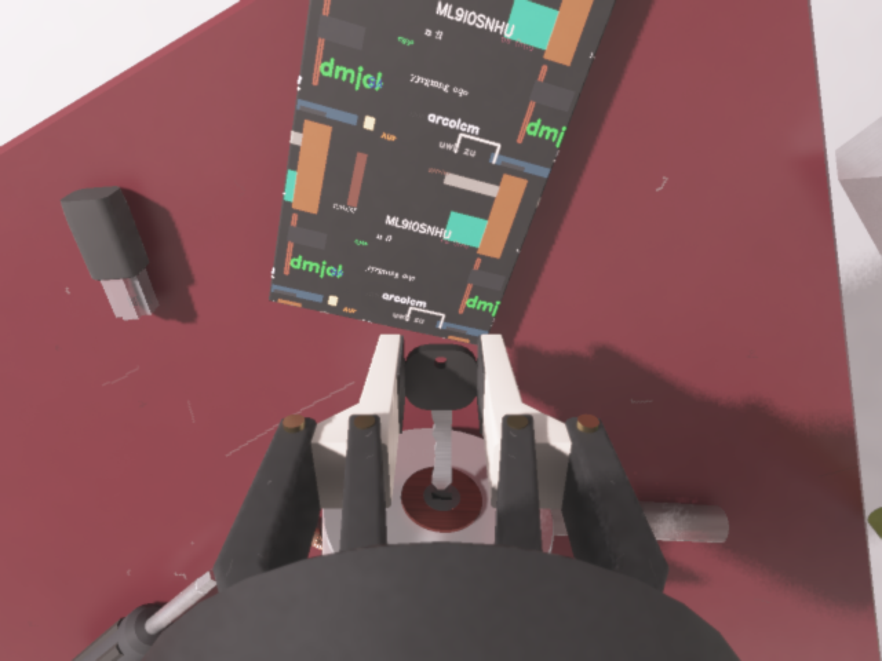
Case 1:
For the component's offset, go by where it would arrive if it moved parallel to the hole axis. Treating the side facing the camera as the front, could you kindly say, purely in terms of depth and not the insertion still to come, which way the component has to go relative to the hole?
Toward the back

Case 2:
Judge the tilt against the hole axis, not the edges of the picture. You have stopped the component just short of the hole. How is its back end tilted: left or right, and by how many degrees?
Left, 6.2°

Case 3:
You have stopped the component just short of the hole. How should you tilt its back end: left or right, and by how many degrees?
Right, 6.2°

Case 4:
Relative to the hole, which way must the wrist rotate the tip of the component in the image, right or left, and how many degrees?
Left, 6.2 degrees

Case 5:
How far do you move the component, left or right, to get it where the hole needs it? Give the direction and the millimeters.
1 mm right

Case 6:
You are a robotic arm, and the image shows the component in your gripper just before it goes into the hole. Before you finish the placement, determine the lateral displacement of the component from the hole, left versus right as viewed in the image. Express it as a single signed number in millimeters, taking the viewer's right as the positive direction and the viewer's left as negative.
-1 mm

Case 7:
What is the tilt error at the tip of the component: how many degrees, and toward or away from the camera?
1.6° toward the camera
